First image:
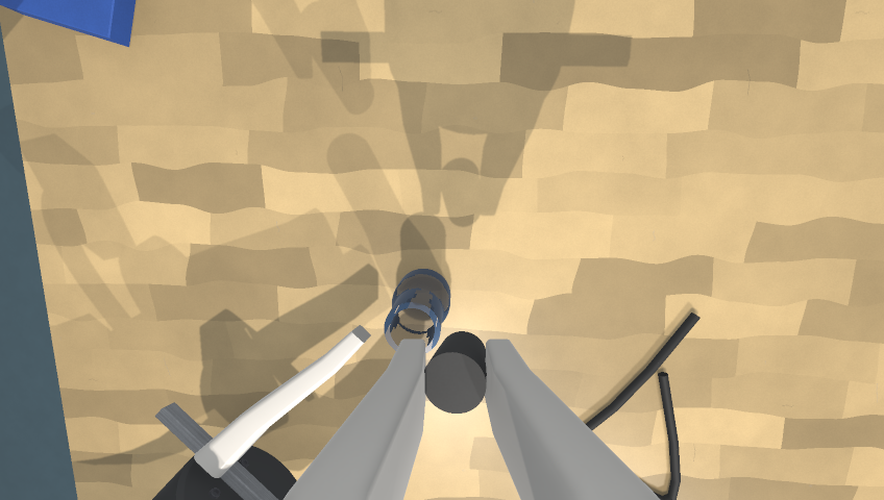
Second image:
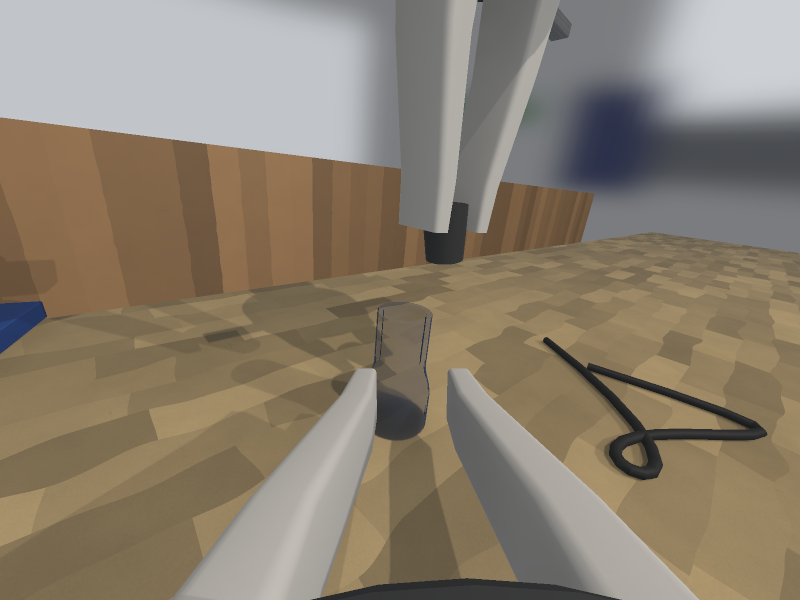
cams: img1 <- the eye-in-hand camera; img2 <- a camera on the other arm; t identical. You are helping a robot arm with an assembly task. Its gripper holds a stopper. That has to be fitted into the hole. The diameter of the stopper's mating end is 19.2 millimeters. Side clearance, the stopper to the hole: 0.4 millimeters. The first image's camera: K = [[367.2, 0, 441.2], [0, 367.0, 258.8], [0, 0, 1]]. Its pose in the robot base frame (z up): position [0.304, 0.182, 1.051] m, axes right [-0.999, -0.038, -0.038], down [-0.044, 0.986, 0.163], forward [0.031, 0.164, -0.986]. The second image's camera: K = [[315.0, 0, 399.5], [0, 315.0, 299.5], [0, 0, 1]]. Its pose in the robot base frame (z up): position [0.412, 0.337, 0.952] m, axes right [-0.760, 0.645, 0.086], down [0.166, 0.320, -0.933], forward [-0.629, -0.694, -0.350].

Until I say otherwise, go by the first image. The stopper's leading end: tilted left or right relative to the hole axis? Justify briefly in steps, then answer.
Leading end at [463, 353]
20 mm back along its center line: [455, 376]
If it were straight, that would be at [464, 379]
The difference has a component of 8.8 px left
At about 3.07 px/mm, that's 8.8 / 3.07 = 2.9 mm
Its tail end leans asin(2.9 / 20) = 8° that way, so its leading end points right
Answer: right
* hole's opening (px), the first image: [412, 329]
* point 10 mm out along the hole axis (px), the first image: [409, 338]
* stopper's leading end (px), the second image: [444, 258]
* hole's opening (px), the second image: [405, 311]
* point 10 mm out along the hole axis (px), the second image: [407, 291]
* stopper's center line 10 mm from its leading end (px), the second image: [444, 237]
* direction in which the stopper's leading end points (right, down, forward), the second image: [0.04, 0.91, 0.42]
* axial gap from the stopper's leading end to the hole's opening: 22.8 mm
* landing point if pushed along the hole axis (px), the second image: [438, 303]
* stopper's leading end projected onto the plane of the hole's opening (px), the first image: [462, 332]
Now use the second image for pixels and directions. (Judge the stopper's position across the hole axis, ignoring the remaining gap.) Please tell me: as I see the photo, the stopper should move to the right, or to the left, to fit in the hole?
To the left
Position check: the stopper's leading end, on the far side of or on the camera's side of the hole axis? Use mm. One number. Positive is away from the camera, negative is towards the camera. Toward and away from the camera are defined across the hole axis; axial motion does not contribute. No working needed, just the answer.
+16.1
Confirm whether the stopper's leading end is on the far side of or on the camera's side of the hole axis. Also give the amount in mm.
far side, 16.1 mm
